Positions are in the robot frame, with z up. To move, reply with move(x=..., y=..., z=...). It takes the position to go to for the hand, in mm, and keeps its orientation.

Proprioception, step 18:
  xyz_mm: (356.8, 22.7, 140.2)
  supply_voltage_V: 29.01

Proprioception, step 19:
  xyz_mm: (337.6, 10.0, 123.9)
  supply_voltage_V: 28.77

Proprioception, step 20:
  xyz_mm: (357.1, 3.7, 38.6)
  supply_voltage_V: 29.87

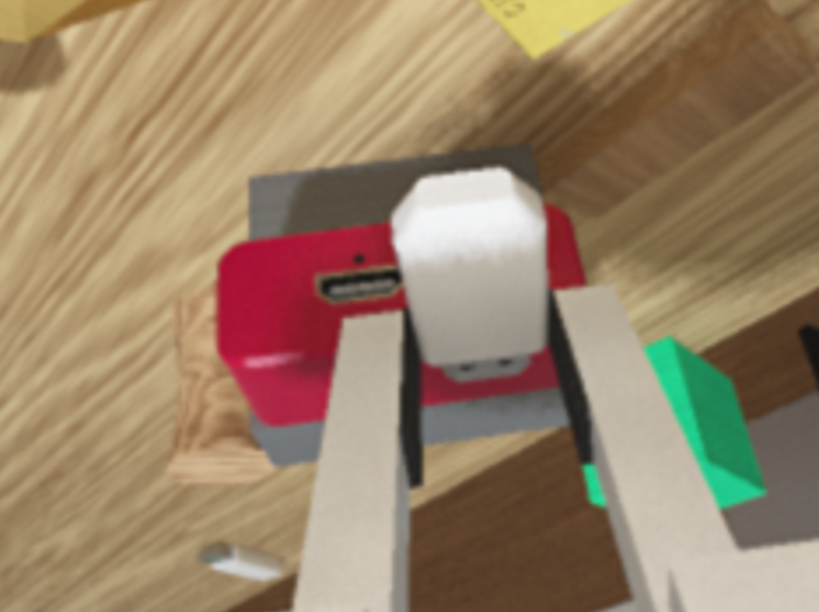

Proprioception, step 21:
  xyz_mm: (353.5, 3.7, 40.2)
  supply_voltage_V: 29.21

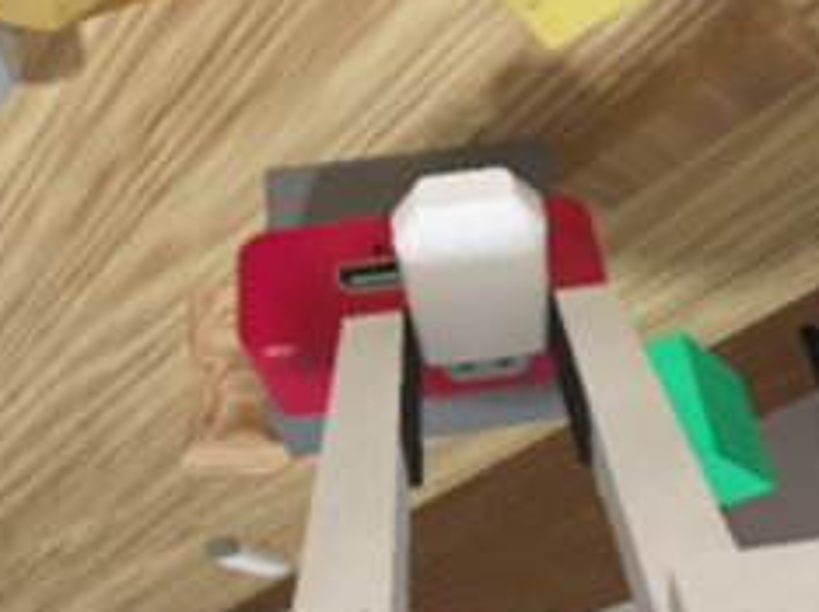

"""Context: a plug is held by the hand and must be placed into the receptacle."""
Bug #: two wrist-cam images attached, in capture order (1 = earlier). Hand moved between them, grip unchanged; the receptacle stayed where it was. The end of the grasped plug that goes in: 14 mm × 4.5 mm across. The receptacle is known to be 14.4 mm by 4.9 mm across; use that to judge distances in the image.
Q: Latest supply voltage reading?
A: 29.21 V

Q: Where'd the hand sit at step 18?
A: (356.8, 22.7, 140.2)
